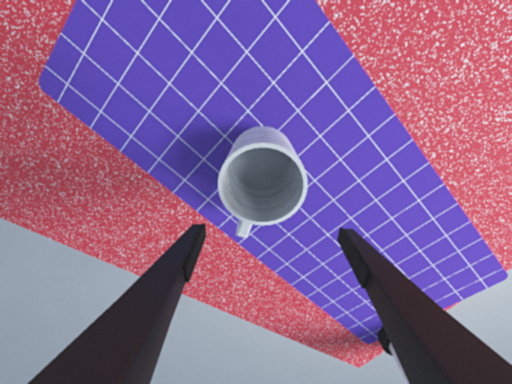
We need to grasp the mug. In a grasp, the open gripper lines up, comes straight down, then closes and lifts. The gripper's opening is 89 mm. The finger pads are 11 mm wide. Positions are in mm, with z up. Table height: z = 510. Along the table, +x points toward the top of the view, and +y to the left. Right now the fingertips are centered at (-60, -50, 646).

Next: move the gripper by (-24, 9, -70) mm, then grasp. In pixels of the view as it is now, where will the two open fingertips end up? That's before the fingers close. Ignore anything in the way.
(215, 209) and (302, 211)

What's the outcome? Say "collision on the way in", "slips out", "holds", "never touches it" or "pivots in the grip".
holds

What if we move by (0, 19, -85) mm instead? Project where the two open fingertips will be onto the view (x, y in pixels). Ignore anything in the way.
(206, 181) and (292, 183)

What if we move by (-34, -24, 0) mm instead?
(243, 268) and (363, 272)
